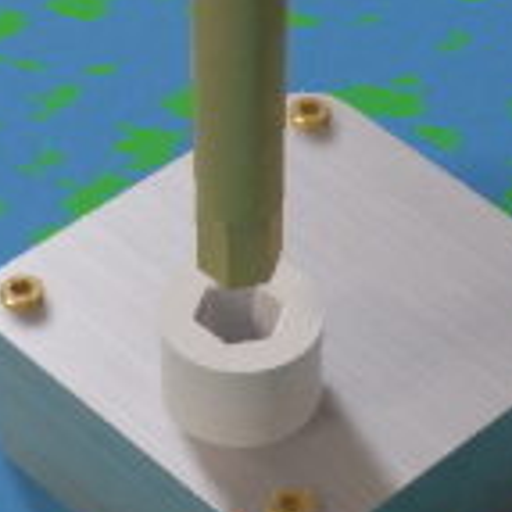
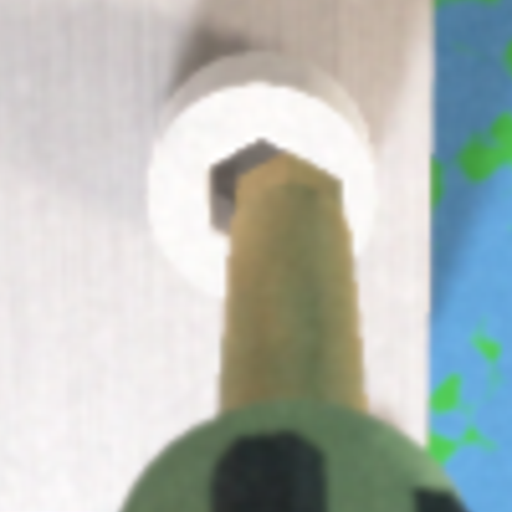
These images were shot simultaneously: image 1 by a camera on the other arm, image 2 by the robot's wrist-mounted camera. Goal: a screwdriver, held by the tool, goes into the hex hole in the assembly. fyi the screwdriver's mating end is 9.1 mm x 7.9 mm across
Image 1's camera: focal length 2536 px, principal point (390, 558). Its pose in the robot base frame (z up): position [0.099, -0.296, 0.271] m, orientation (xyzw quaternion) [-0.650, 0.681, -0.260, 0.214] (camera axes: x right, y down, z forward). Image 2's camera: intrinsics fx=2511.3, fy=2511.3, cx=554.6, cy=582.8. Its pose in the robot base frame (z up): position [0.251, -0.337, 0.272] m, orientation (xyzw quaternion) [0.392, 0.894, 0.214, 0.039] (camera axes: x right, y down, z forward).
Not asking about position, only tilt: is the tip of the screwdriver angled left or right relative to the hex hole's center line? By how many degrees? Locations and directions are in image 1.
0°
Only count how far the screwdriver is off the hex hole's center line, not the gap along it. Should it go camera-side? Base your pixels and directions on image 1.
No.
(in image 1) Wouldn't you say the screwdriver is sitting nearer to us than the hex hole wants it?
Yes
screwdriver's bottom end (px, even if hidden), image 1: (239, 264)
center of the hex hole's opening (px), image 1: (240, 311)
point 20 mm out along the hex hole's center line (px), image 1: (240, 173)
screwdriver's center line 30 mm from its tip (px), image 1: (239, 38)
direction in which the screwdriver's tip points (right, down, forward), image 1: [-0.05, 0.63, 0.77]
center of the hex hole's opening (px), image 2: (262, 197)
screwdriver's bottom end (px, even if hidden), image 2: (290, 205)
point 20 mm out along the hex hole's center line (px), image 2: (260, 272)
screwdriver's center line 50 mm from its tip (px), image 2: (293, 443)
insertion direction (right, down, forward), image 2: [-0.10, -0.41, 0.91]
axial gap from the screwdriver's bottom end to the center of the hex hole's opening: 10.1 mm
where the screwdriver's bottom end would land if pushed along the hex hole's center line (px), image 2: (289, 171)
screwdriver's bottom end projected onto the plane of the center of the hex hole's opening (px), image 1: (239, 332)
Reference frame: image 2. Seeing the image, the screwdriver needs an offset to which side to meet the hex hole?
The left
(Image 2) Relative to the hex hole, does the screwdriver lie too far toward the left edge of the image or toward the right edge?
It lies too far toward the right edge.
